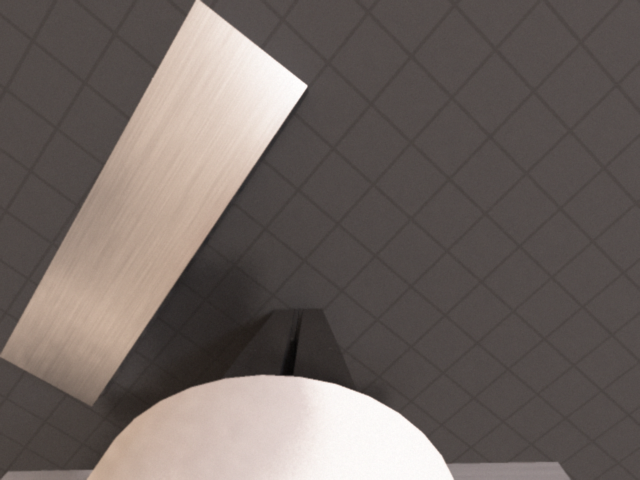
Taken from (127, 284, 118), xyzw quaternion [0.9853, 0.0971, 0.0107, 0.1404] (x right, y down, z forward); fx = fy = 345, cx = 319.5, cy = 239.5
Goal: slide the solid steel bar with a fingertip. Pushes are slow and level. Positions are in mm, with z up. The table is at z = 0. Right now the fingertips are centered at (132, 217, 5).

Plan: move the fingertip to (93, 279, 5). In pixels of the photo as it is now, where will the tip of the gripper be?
(213, 135)

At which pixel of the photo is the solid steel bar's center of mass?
(145, 231)

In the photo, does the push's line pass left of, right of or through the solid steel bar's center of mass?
Right of it

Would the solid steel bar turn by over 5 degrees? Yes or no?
Yes

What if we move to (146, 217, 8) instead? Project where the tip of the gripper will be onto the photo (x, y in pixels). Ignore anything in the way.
(338, 339)
